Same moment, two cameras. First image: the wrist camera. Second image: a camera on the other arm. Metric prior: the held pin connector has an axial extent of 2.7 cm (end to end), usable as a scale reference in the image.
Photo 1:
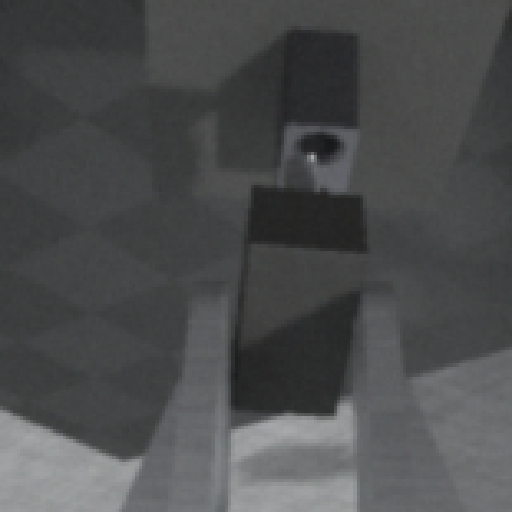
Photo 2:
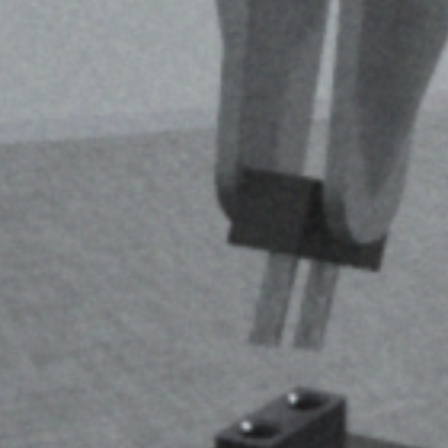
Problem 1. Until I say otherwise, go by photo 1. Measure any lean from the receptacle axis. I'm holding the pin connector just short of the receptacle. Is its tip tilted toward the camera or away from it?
Away from the camera.

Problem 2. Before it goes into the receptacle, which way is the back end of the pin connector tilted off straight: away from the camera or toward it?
The back end is tilted 22° toward the camera.

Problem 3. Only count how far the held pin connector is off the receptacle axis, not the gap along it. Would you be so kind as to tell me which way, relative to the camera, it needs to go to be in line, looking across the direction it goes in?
Away from the camera

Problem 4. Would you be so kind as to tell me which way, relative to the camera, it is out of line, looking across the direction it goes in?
Toward the camera

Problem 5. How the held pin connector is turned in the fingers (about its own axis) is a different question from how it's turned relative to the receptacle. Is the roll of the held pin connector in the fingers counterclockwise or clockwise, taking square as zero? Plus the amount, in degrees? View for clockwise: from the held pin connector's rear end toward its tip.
Clockwise, 7 degrees

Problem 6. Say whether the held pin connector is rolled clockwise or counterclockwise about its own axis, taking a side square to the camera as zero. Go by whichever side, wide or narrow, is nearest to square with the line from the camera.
Clockwise

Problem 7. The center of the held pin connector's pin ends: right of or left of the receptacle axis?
Left

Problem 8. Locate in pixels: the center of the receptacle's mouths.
(314, 175)

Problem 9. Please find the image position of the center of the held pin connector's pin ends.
(293, 208)

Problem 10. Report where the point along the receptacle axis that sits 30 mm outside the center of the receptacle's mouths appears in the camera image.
(312, 366)

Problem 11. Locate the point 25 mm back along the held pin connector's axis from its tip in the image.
(294, 329)

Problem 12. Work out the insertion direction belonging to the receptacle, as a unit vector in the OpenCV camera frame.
[0.02, -0.89, 0.46]

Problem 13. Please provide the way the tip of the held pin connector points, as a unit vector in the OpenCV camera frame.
[-0.01, -0.65, 0.76]

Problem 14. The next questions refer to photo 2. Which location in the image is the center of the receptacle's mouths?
(283, 415)

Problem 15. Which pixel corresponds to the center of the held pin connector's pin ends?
(285, 347)

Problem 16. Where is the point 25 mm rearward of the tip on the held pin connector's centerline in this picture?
(320, 195)

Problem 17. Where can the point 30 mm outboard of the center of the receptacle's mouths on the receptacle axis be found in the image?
(287, 232)

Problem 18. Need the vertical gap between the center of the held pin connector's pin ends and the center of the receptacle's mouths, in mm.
9.1 mm

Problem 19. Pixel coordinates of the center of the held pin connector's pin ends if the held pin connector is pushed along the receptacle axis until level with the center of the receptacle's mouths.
(284, 400)

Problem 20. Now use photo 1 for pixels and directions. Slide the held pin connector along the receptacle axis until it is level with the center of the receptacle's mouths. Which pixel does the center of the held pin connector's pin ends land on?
(294, 153)

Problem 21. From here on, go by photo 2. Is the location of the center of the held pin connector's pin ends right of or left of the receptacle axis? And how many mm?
0.0 mm
